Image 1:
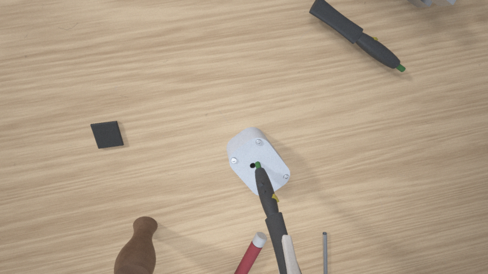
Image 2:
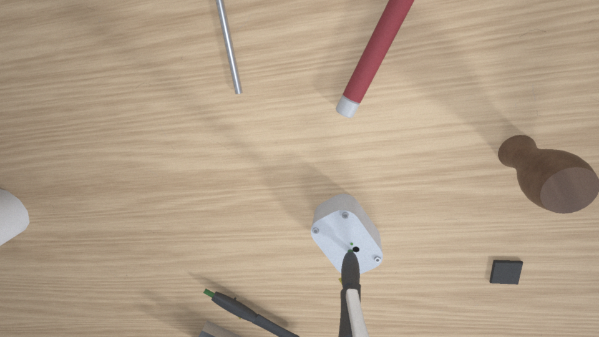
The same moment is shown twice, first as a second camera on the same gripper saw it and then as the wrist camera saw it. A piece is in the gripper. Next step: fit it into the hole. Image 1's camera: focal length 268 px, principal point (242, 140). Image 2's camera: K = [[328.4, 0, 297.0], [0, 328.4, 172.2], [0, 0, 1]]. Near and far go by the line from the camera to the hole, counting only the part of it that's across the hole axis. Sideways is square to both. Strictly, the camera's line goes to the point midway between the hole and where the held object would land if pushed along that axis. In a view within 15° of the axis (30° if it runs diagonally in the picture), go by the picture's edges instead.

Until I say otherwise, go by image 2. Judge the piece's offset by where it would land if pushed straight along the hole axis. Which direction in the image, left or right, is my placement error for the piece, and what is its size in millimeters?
Left, 3.6 mm

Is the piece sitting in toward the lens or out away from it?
out

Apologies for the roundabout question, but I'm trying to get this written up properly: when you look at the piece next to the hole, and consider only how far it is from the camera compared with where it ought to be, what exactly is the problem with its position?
It's too far from the camera

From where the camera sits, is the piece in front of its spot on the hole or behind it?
behind

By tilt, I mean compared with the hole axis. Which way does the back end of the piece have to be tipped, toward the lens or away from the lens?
Away from the lens

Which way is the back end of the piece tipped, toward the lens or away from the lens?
Toward the lens

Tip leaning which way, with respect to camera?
Away from the camera.
